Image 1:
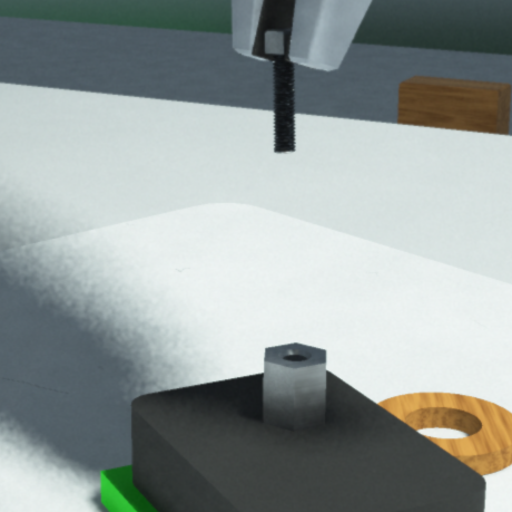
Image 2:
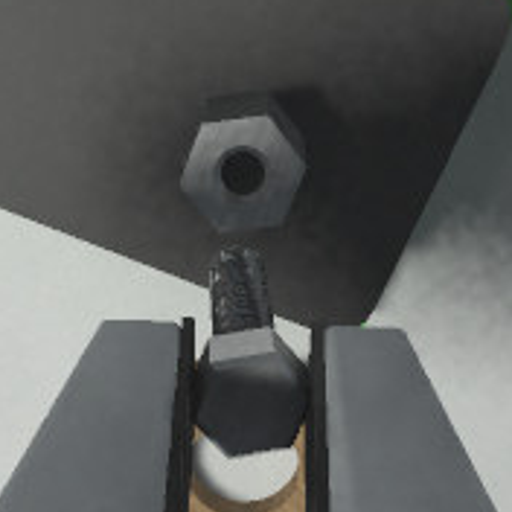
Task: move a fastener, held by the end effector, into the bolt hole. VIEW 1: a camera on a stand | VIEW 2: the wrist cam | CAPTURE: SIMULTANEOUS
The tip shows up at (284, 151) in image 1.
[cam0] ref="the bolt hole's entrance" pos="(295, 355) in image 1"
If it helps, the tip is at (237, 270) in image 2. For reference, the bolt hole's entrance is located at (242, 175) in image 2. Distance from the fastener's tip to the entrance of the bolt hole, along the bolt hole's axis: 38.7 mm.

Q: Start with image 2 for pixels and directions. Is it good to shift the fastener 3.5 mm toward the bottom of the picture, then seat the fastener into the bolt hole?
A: No. Swing the fastener's back end 3 deg to the left, pivoting on its tip. Then make that move, and slide it straight in.
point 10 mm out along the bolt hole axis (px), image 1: (296, 303)
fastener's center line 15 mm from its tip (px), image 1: (283, 65)
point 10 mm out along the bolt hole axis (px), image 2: (240, 203)
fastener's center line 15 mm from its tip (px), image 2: (246, 362)
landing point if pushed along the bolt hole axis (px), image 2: (245, 140)
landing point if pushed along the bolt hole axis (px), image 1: (281, 360)

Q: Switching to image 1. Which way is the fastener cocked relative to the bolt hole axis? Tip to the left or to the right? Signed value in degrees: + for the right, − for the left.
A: 1
